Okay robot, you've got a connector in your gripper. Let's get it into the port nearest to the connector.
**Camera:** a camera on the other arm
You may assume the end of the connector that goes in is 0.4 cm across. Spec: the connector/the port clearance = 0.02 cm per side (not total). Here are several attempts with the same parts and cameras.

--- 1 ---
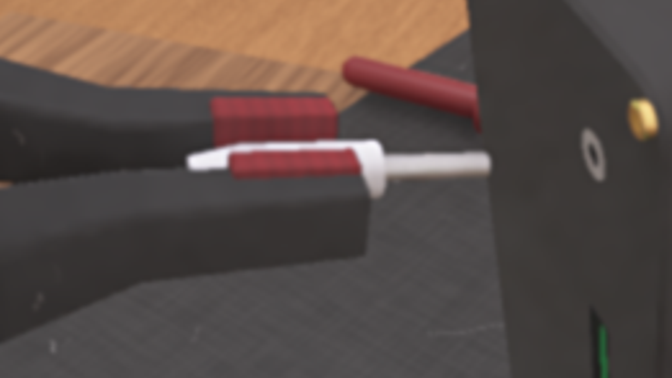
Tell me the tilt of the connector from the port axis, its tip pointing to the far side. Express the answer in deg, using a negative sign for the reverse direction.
8
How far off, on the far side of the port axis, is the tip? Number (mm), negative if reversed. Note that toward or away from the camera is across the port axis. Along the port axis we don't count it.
-2

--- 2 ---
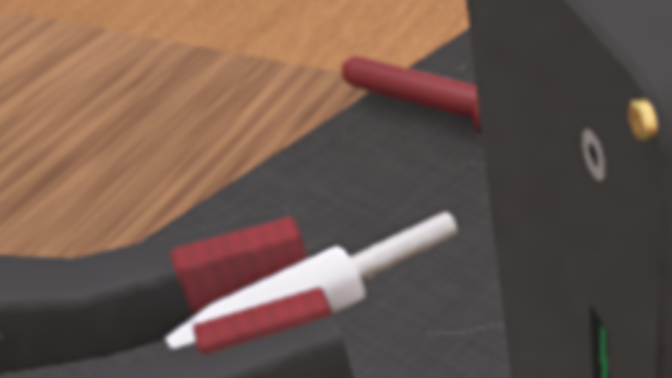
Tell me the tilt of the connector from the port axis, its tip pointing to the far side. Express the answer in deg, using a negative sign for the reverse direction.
10
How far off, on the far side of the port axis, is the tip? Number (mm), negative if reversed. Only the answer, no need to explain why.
-6

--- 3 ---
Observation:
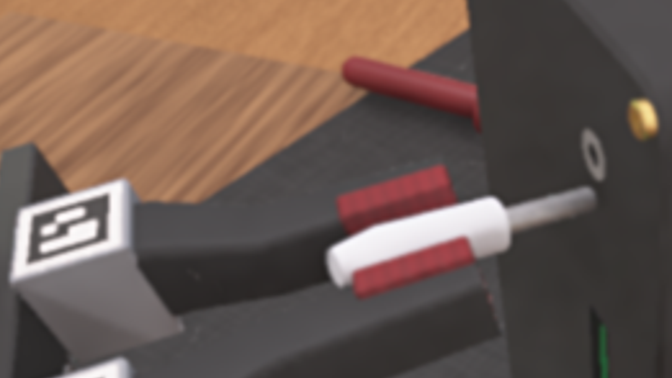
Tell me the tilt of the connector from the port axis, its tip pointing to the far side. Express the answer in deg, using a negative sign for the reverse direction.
12
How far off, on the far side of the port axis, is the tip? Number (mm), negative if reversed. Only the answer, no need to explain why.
-4

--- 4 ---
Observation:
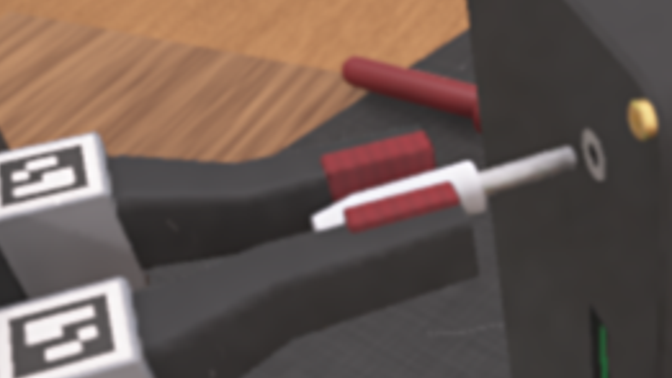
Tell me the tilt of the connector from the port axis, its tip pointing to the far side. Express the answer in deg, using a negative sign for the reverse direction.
2
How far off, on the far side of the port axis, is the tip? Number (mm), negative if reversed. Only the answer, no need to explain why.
3

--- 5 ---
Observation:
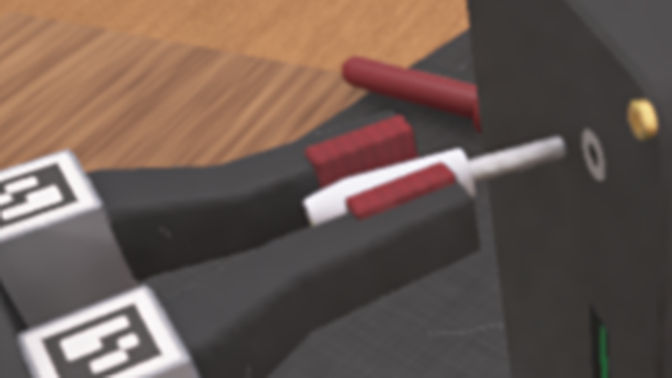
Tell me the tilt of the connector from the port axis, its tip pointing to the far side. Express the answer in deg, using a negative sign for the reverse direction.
0
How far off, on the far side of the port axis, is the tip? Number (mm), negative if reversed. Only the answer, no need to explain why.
7

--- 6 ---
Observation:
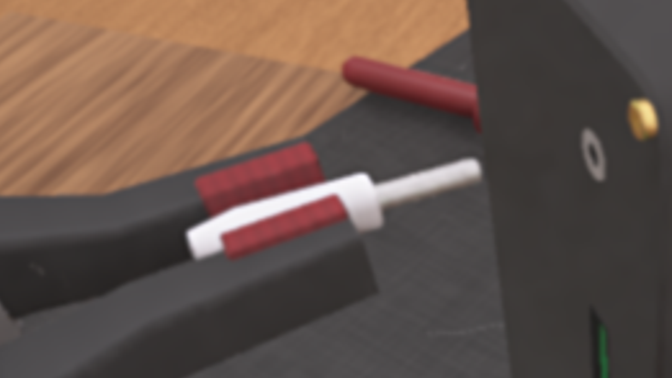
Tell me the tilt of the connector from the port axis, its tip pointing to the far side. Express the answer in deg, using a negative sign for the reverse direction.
6
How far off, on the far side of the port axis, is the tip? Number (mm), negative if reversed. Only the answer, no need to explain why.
-2
